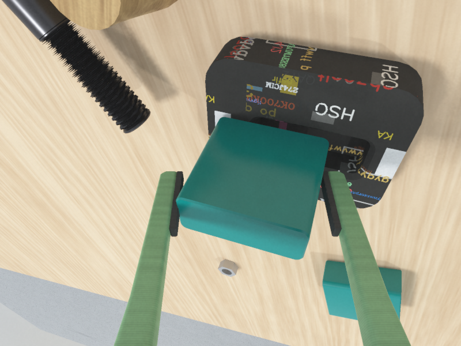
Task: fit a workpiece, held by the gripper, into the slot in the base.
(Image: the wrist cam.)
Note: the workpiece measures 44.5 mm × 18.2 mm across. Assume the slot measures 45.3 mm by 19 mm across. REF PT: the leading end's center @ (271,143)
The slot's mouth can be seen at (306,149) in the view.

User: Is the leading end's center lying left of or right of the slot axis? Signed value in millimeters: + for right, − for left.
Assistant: -14.4
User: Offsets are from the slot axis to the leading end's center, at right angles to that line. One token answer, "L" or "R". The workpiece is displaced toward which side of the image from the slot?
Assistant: L
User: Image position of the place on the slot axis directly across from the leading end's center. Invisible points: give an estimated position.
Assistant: (306,151)
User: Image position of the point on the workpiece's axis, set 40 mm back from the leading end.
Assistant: (242,221)
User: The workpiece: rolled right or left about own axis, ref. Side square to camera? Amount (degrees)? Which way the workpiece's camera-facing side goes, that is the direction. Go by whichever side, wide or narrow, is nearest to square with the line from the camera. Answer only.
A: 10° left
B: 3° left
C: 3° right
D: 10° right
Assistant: A
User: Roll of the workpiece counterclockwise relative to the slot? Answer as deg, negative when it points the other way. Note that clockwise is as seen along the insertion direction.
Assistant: 0
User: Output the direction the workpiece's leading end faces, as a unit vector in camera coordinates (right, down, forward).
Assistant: [0.31, -0.72, 0.62]
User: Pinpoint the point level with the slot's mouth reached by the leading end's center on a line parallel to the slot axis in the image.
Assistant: (271,140)
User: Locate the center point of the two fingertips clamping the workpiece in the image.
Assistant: (251,174)
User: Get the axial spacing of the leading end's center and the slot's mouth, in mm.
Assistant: 1.5 mm
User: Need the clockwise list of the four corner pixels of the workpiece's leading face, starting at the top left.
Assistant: (220,116), (329,139), (320,169), (221,146)
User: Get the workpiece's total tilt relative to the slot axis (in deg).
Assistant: 1°
